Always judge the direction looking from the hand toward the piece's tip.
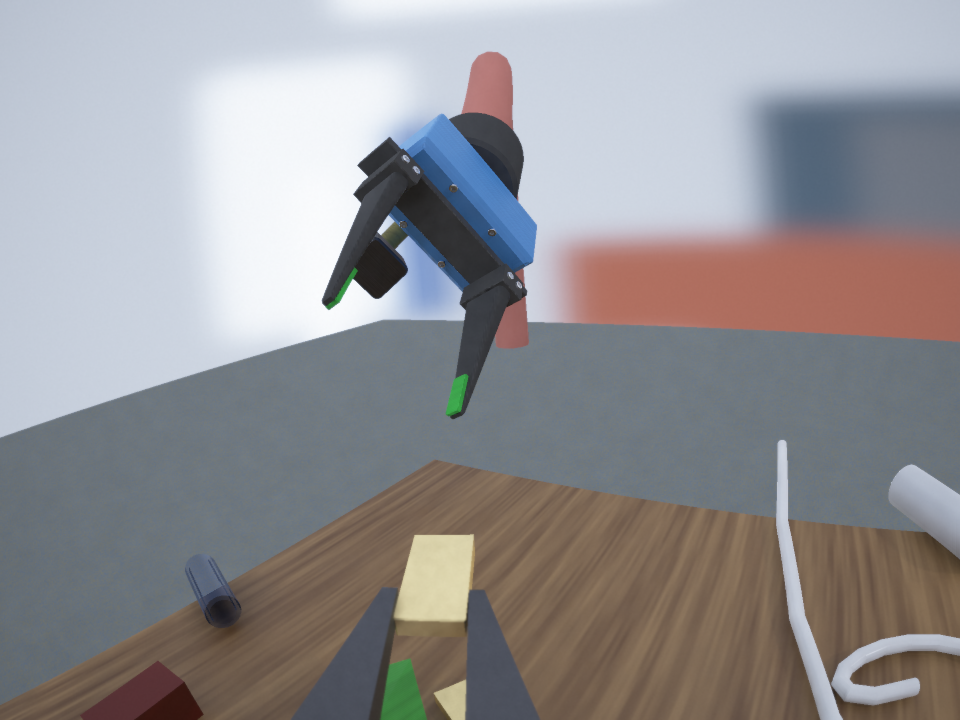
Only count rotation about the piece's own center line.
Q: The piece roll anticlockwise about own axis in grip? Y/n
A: yes
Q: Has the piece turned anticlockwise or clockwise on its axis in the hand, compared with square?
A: anticlockwise
